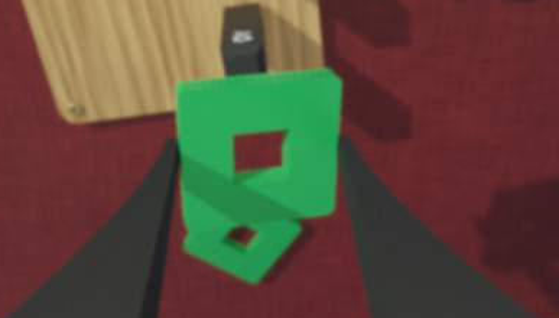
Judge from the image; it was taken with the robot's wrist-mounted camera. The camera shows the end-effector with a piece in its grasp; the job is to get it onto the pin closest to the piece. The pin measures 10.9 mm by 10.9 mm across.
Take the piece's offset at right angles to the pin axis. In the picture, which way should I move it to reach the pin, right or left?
left
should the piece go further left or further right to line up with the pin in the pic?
further left
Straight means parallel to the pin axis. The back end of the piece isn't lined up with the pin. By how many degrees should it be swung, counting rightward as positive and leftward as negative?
-11°
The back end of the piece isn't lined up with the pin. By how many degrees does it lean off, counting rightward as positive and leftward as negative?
+11°
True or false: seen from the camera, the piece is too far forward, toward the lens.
False
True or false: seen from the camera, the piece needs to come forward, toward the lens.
True
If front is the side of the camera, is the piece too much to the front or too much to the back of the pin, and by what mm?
Too much to the back, 2.9 mm.
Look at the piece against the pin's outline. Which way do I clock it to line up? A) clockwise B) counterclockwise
B
